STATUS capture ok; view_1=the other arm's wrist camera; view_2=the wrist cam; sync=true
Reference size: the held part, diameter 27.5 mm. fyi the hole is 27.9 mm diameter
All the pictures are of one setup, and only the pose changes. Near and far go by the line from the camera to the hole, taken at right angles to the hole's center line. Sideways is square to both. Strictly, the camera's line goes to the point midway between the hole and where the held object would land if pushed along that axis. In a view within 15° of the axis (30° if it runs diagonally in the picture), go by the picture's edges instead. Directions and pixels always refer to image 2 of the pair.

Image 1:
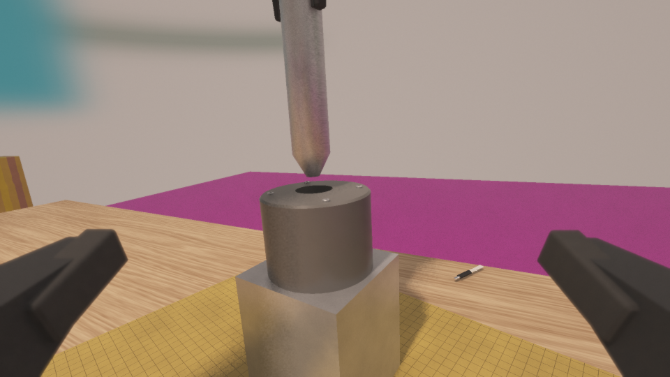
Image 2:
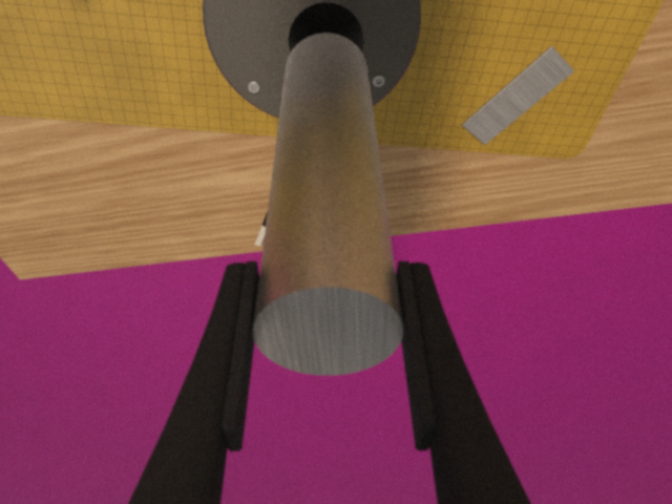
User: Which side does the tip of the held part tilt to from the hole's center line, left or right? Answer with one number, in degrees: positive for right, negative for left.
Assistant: 0

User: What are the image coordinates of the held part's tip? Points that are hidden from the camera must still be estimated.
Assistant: (326, 53)

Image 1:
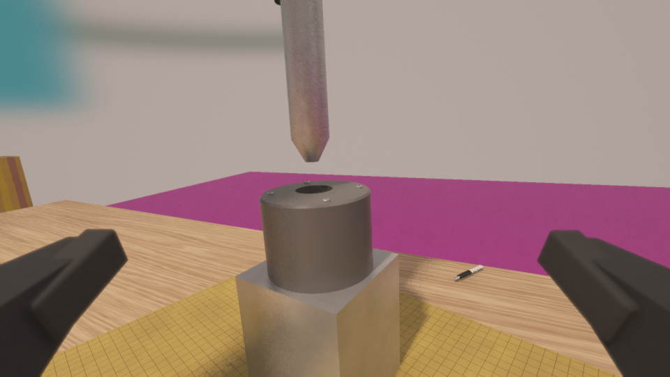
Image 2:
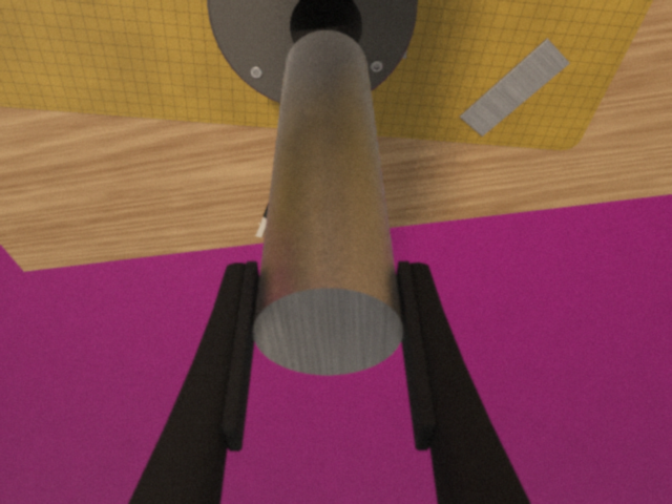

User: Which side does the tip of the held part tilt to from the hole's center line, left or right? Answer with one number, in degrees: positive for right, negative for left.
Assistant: 0

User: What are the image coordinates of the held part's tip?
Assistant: (326, 50)

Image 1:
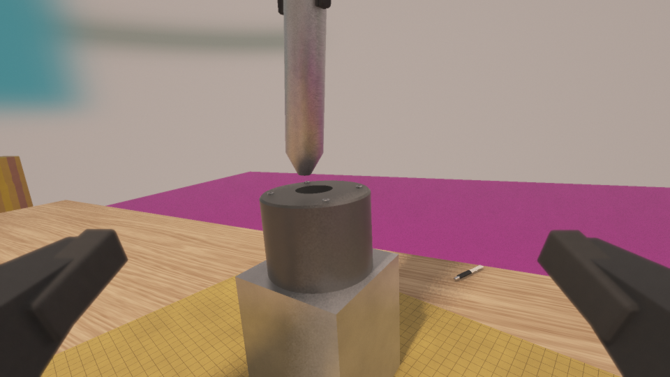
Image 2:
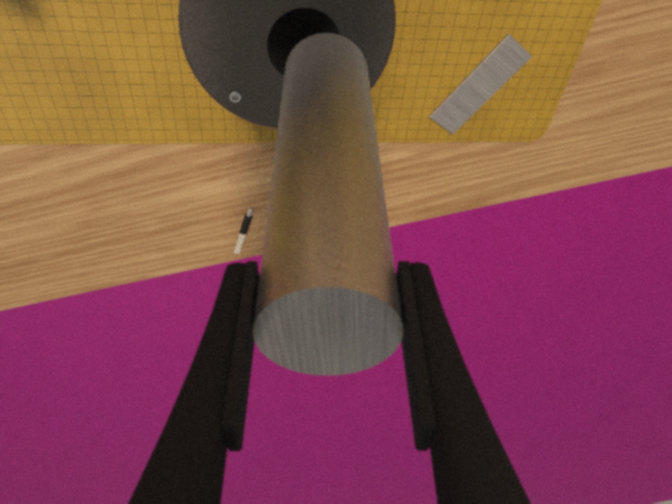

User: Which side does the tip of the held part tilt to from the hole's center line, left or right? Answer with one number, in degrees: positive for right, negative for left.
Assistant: 6

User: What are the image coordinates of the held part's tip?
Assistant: (326, 53)

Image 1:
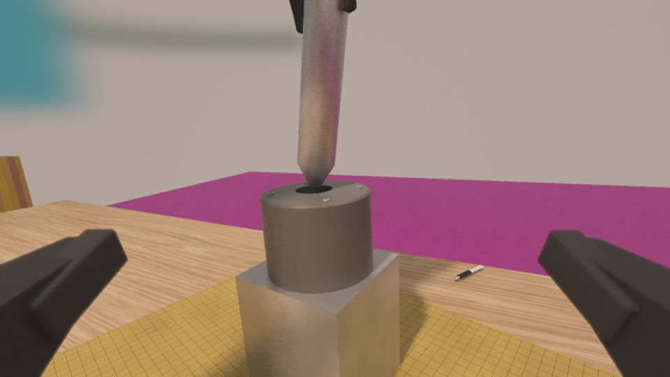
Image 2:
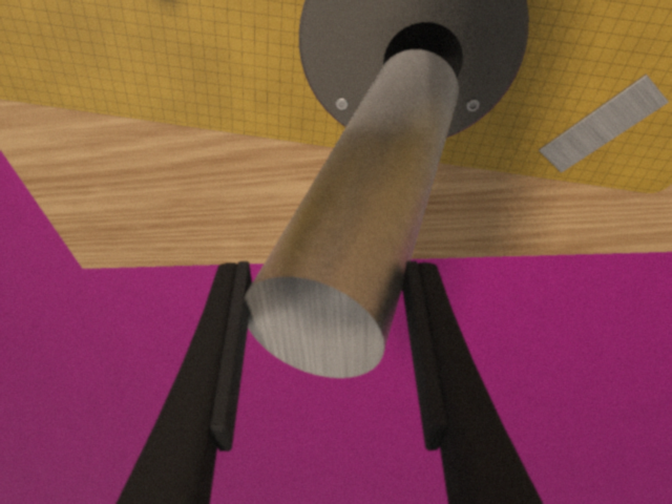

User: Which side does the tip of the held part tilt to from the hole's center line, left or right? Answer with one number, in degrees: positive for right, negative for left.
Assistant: 11

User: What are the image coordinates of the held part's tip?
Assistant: (424, 71)

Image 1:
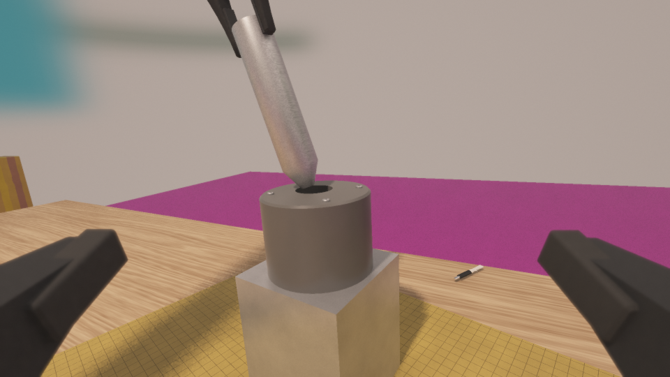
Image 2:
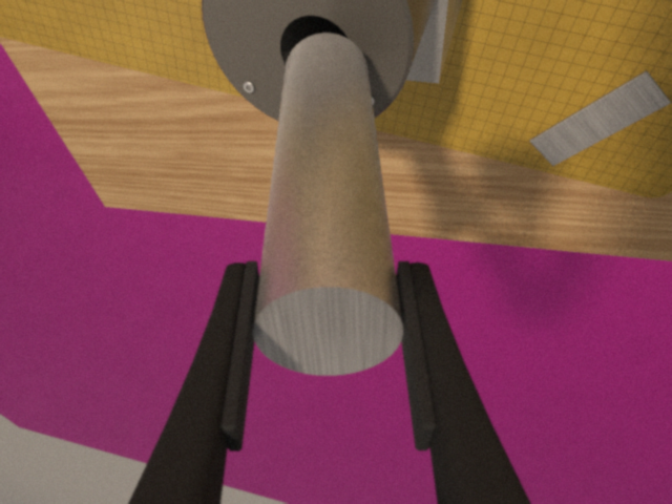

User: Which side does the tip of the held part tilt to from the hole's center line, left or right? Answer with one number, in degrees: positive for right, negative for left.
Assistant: -13

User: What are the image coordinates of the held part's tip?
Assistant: (326, 53)
